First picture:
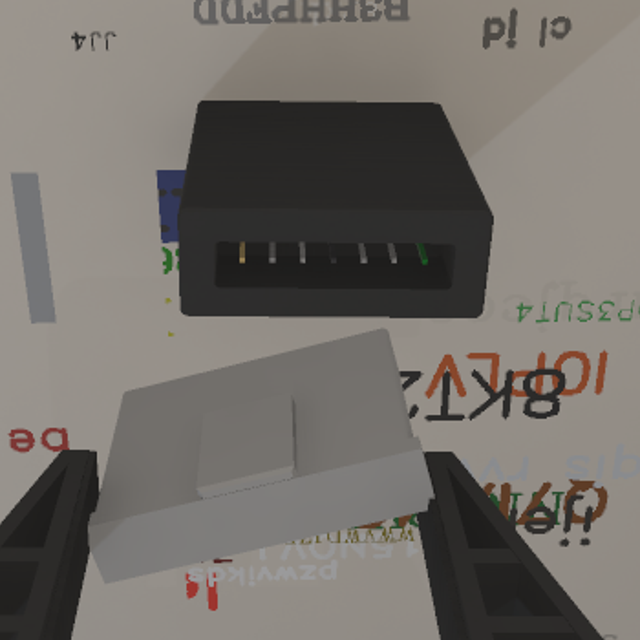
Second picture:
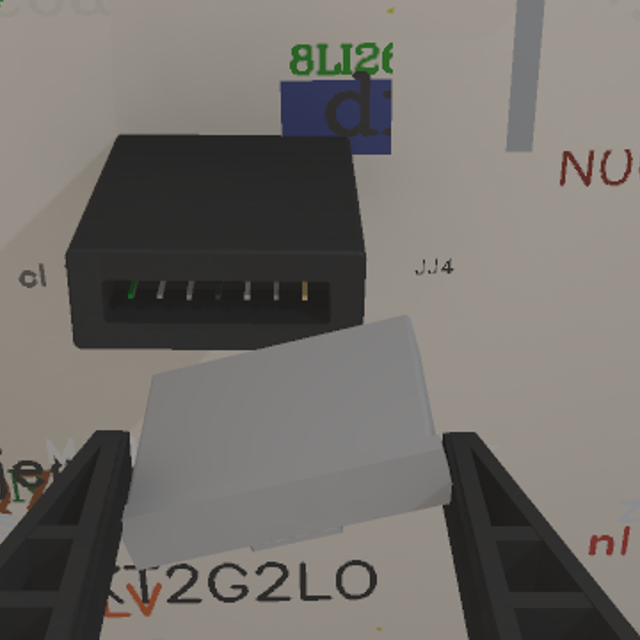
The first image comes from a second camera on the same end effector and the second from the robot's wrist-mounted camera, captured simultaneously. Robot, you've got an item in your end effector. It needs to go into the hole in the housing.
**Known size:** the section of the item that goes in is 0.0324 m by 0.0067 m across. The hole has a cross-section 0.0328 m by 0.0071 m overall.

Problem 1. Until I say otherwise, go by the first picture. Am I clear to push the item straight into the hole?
No. Tilt the item's back end 2.2° further from the camera, pivoting on its leading end. Turn it 16.4° clockwise, as seen from its back end. Shift the item 10.2 mm to the right and 3.5 mm nearer to the camera. Then push it straight in.

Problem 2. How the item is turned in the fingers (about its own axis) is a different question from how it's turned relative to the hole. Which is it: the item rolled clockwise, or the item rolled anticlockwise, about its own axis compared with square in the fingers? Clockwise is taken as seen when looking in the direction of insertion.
anticlockwise

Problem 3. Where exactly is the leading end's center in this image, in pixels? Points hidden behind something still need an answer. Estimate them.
(260, 382)

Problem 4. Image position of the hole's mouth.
(334, 266)

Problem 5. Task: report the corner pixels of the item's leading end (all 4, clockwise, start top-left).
(121, 391), (386, 325), (399, 373), (139, 436)

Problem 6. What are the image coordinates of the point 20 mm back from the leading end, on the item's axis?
(259, 490)

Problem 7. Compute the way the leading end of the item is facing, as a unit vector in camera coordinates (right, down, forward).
[-0.01, -0.38, 0.92]

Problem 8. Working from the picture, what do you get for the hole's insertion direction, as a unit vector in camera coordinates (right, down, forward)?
[-0.01, -0.42, 0.91]

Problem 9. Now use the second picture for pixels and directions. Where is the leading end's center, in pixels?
(285, 365)

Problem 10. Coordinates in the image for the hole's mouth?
(217, 302)

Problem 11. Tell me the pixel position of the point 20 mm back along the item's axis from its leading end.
(284, 481)

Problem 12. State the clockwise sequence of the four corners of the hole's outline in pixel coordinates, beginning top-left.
(100, 280), (332, 282), (330, 324), (104, 322)

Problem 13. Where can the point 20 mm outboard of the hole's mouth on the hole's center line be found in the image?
(206, 385)

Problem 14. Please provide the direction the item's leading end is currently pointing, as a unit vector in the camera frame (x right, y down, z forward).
[-0.02, -0.45, 0.89]

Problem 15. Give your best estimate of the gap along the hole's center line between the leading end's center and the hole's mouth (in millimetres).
21.5 mm

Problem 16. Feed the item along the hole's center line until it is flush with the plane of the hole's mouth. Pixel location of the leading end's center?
(286, 277)

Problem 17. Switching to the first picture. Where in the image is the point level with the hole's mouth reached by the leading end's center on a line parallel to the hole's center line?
(261, 292)

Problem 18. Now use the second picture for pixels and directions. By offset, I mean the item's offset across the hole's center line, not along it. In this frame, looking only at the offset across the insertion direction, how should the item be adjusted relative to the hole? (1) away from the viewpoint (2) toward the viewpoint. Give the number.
1
